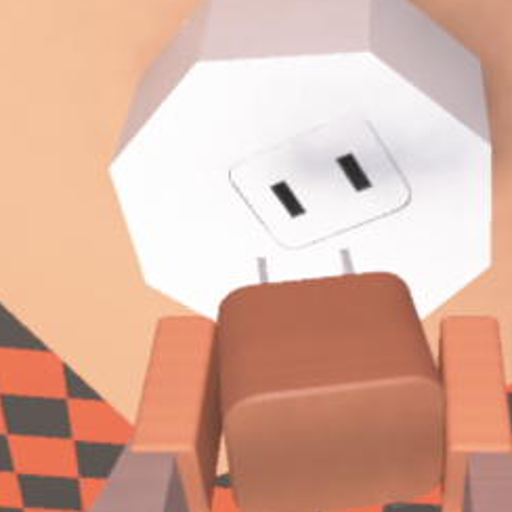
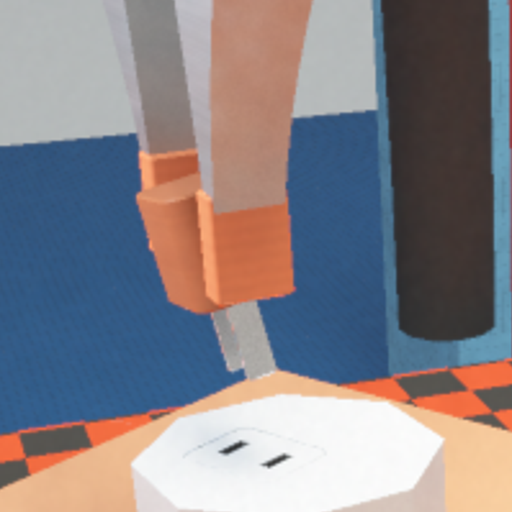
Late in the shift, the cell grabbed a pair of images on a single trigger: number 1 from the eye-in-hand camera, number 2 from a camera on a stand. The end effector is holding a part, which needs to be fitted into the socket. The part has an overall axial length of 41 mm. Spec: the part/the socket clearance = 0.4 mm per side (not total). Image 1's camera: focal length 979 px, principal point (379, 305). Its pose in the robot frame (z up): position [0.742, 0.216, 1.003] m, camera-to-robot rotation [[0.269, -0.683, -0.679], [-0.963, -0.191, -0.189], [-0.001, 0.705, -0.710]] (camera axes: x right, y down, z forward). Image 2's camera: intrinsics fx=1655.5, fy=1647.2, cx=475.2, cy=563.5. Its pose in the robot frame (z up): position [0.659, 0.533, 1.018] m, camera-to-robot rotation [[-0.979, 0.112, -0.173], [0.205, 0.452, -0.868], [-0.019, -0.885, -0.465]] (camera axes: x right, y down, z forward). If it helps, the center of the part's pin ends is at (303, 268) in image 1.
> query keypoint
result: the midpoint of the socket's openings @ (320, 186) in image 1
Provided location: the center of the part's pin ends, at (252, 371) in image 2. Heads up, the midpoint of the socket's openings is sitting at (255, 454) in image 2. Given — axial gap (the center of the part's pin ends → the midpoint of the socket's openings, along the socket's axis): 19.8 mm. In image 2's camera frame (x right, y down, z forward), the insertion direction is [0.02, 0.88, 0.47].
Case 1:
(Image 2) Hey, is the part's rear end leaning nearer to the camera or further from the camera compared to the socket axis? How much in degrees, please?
further, 6 degrees
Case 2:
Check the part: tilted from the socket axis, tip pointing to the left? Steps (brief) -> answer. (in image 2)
Tip at (252, 371)
30 mm back along its center line: (210, 235)
If it were straight, that would be at (240, 234)
The difference has a component of 30.1 px to the left
At about 4.93 px/mm, that's 30.1 / 4.93 = 6.1 mm
Its rear end leans asin(6.1 / 30) = 12° that way, so its tip points to the right
So: no
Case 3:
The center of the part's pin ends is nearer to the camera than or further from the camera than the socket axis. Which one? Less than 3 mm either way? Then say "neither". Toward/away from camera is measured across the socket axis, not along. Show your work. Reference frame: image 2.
Image 2: tip at (252, 371), socket at (255, 454)
Image 1: tip at (303, 268), socket at (320, 186)
Let g be the gap along the axis, d the offset away from image 2's camera, and s the offset to the right in image 2
s ≈ 1.1 mm
In image 2 it looks 17.5 mm out along the axis: 0.92 g + 0.4 d = 17.5
In image 1 it looks -1.8 mm across the axis (right is positive): 0.97 d - 0.23 s = -1.8
Solving: g = 19.7 mm, d = -1.6 mm
So: neither
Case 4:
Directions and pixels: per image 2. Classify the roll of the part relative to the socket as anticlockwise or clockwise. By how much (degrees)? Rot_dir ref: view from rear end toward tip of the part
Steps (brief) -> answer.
Across its tip, its midline runs from (239, 376) to (266, 366)
Matched to the socket, that would run from (242, 377) to (262, 366)
So it's rolled about 27° clockwise
So: clockwise, 27 degrees
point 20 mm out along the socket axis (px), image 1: (315, 267)
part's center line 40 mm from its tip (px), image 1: (338, 447)
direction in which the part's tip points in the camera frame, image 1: [-0.17, -0.57, 0.80]
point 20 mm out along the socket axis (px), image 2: (247, 368)
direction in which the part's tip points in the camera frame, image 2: [0.24, 0.89, 0.38]
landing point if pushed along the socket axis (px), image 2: (260, 456)
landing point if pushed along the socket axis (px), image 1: (310, 189)
